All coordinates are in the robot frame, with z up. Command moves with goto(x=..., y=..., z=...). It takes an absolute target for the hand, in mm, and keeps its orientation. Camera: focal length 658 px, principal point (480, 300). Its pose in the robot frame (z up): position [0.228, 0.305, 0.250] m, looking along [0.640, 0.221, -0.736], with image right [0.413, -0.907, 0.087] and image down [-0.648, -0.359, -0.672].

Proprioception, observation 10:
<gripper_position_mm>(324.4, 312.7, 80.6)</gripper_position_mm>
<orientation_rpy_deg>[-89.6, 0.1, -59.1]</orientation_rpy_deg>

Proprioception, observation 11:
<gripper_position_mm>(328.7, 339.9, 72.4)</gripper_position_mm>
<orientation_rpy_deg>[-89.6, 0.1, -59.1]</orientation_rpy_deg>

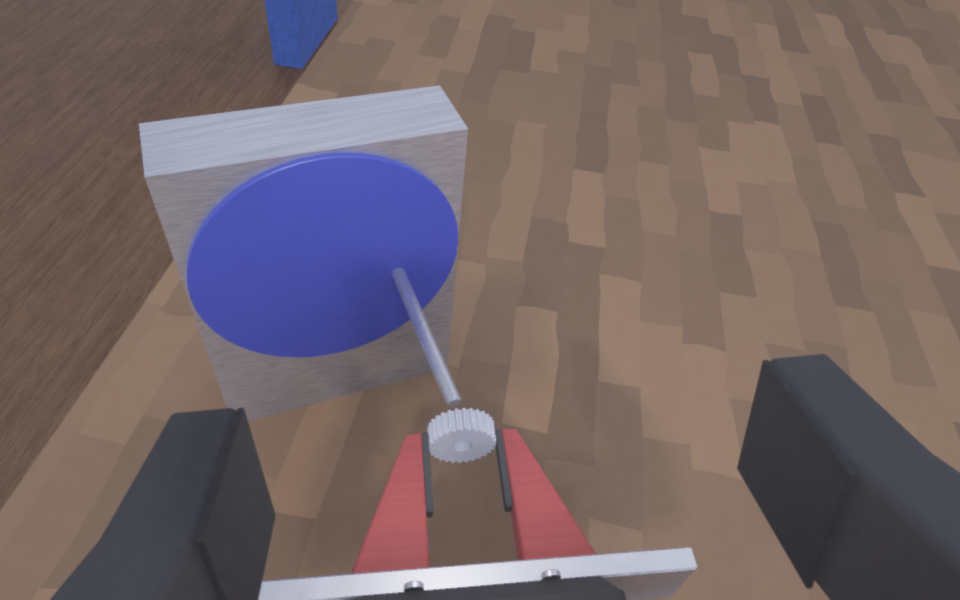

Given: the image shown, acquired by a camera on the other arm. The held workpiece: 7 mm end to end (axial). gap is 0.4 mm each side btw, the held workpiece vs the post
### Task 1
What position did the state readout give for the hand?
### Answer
(328.7, 339.9, 72.4)
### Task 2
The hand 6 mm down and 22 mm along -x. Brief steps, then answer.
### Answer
Now at (328.7, 339.9, 72.4)
Move by (-22.0, 0.0, -6.0)
x: 328.7 - 22.0 = 306.7
y: 339.9 + 0.0 = 339.9
z: 72.4 - 6.0 = 66.4
So: goto(x=306.7, y=339.9, z=66.4)
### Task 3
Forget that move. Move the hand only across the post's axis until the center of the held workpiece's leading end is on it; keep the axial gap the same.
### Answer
goto(x=329.2, y=339.4, z=74.0)
